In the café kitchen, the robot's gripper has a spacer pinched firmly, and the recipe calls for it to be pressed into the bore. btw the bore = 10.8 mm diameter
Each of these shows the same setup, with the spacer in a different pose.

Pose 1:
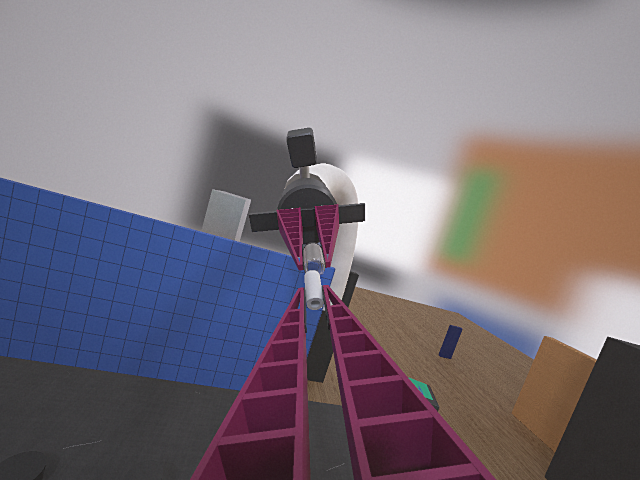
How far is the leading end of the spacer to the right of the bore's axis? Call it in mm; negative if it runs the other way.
-2.2
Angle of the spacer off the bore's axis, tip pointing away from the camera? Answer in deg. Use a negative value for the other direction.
-10
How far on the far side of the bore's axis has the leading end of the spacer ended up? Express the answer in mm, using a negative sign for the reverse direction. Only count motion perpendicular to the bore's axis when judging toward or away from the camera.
+0.7
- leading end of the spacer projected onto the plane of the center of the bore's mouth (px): (311, 269)

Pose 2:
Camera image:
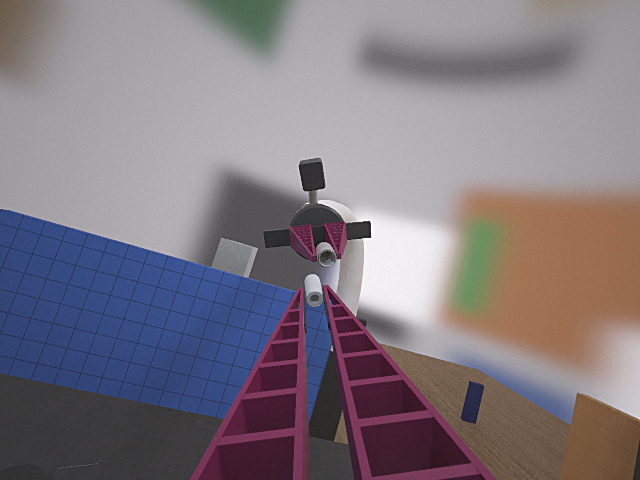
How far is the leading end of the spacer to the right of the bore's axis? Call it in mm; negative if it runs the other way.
-13.1
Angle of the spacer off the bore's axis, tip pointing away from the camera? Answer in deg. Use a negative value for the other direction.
-5
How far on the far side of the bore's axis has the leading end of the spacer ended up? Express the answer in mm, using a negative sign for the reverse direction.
+6.6
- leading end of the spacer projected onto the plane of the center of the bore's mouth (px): (311, 270)

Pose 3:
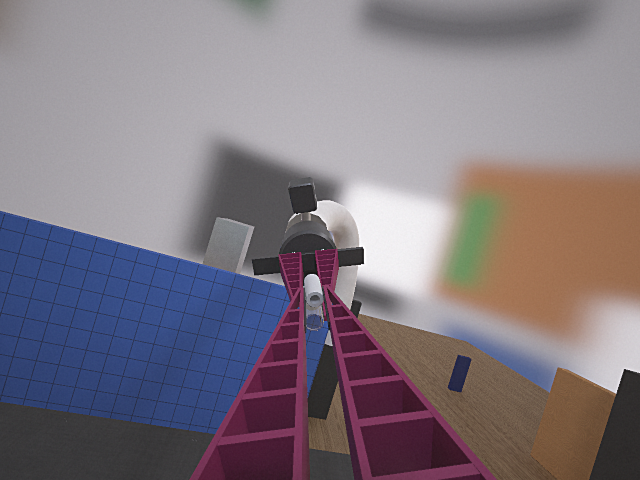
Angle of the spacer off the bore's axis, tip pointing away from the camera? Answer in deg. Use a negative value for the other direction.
0
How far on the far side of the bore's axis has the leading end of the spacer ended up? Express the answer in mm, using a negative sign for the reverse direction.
-33.7
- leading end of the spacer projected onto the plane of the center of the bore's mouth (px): (311, 278)

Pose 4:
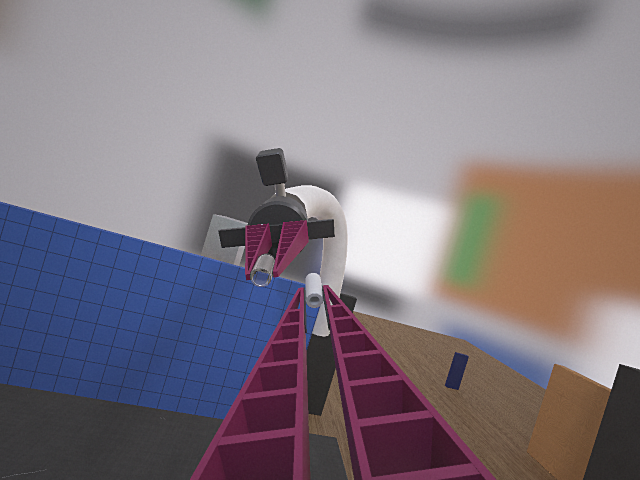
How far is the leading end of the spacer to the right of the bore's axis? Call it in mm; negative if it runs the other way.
+33.8
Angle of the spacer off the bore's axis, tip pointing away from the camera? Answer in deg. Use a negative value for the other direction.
-4
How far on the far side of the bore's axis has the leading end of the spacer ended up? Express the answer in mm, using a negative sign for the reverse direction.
-7.3
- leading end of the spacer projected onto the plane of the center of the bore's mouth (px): (312, 274)

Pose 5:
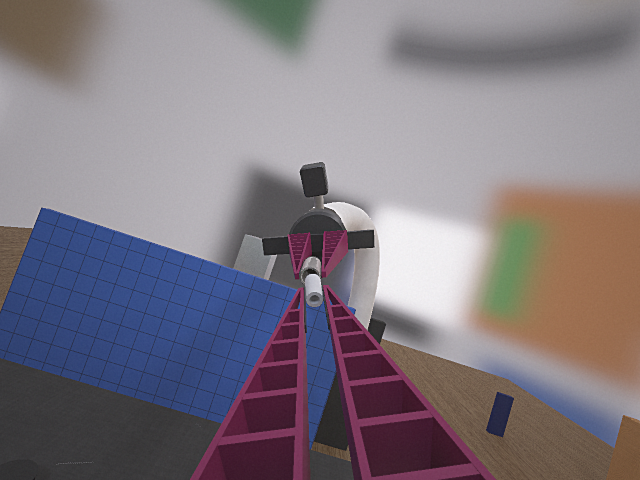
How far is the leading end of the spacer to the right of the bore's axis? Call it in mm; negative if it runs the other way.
+2.5
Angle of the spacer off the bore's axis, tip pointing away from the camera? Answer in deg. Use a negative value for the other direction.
-4
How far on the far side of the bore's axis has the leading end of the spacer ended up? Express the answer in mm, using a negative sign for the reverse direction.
-1.1
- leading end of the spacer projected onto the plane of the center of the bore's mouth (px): (313, 276)

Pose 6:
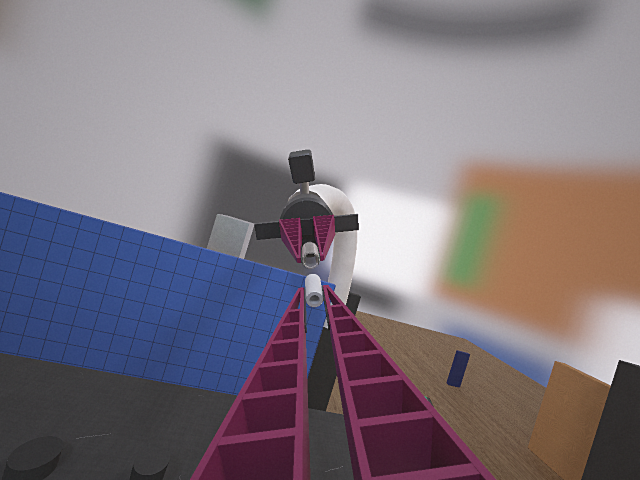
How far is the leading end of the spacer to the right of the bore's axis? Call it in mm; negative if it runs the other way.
0.0
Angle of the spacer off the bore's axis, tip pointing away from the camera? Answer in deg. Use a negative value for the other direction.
0
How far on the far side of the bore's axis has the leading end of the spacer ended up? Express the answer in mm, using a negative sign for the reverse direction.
0.0
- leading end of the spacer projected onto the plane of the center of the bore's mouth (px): (310, 260)

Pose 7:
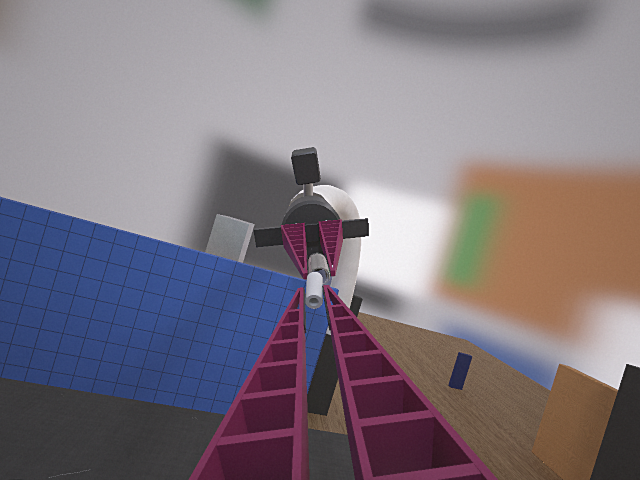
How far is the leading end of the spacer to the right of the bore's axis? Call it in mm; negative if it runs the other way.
-3.3
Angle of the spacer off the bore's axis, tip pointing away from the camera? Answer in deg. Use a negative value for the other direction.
-7
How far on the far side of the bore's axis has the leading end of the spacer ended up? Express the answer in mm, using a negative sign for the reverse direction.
-2.1
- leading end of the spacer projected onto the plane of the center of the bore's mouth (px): (314, 274)
